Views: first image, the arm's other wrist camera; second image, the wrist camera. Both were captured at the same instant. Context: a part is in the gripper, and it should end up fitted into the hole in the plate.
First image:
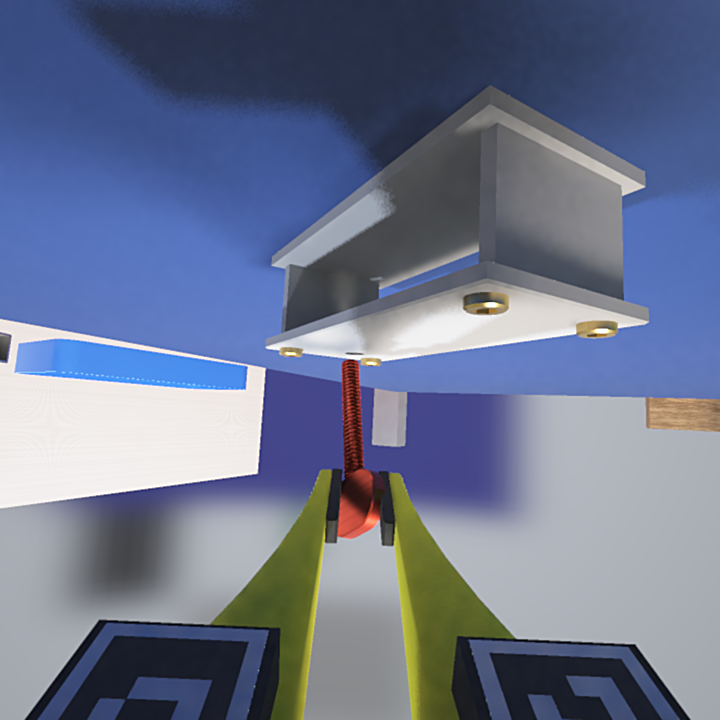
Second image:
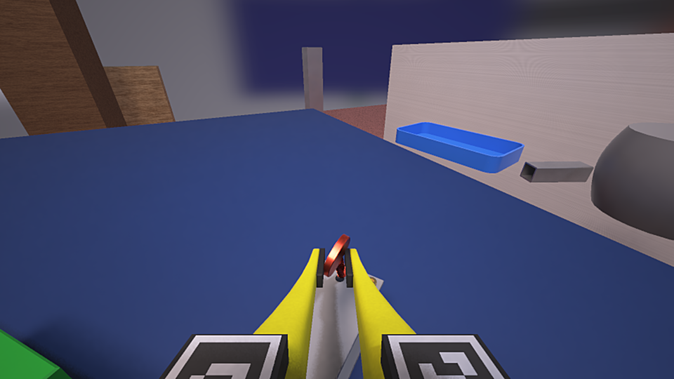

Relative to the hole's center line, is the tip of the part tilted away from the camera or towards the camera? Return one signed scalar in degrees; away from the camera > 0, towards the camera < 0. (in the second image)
31.4
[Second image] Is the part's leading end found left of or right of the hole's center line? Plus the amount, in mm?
Right, 1 mm
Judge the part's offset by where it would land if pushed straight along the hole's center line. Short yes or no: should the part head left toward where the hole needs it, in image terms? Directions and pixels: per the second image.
Yes
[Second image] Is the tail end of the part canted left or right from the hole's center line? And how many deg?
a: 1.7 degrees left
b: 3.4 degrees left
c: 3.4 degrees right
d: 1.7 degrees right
b
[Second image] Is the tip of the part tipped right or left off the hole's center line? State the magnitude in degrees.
Right, 3.4 degrees
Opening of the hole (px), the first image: (354, 353)
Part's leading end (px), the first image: (350, 363)
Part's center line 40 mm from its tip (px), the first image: (355, 504)
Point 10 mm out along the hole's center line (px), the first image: (352, 389)
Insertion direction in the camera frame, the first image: [0.05, -0.99, 0.12]
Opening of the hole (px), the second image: (339, 278)
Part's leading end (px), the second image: (341, 274)
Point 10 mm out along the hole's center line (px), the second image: (340, 265)
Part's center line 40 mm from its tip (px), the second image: (336, 255)
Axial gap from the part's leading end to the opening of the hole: 3 mm
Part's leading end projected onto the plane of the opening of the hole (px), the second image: (341, 277)
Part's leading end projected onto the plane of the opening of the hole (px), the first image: (350, 353)
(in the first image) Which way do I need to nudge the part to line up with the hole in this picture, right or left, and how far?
Right, 1 mm
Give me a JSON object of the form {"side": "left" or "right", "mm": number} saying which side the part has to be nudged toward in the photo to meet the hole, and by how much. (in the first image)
{"side": "right", "mm": 1}
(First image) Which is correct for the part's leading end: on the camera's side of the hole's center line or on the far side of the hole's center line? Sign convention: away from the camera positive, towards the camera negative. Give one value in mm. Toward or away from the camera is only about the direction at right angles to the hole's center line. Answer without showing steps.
1
